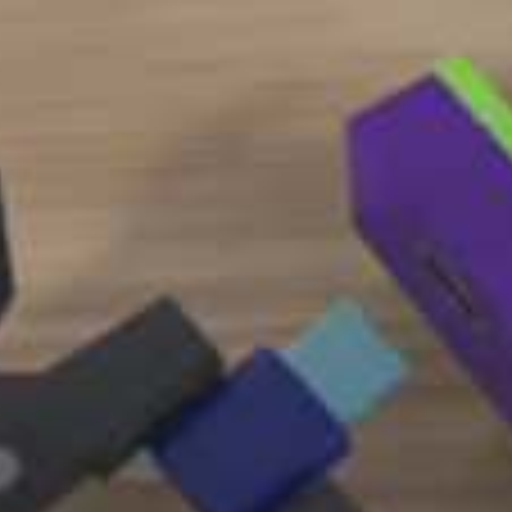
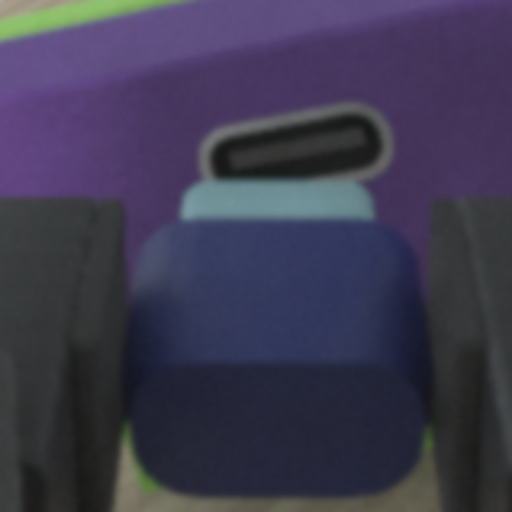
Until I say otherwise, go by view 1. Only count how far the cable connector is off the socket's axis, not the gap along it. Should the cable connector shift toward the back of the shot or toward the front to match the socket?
Toward the back
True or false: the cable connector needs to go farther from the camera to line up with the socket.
True
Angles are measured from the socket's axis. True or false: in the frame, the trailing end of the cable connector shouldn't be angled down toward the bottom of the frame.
True
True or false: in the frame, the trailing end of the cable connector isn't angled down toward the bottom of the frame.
False
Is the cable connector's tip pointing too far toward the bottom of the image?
No
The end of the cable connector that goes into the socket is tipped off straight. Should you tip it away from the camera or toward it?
toward
